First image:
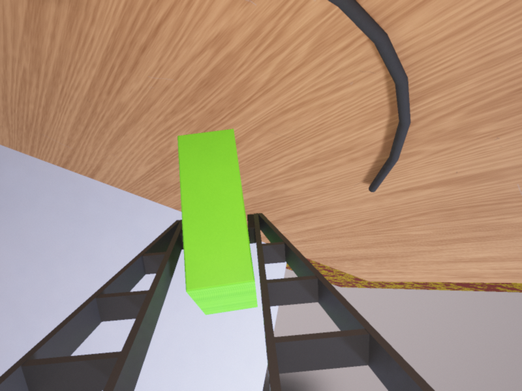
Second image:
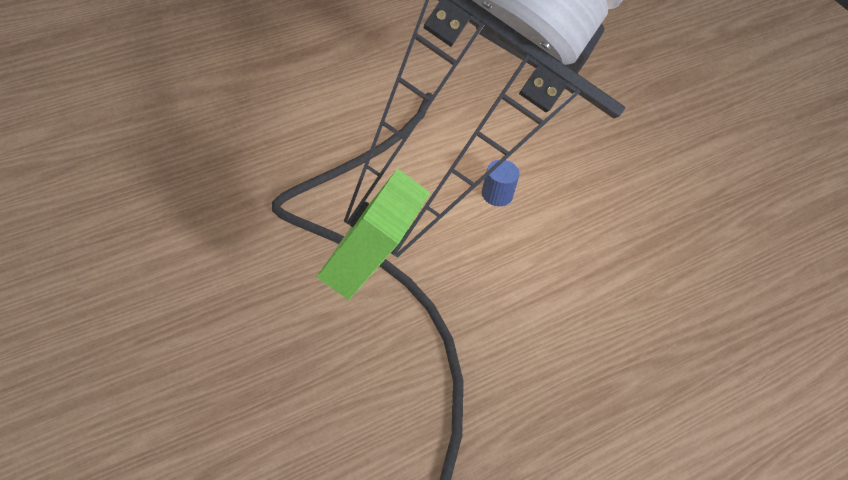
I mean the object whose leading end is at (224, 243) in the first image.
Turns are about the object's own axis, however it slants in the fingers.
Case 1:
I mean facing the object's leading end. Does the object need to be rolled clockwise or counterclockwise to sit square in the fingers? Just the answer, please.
counterclockwise
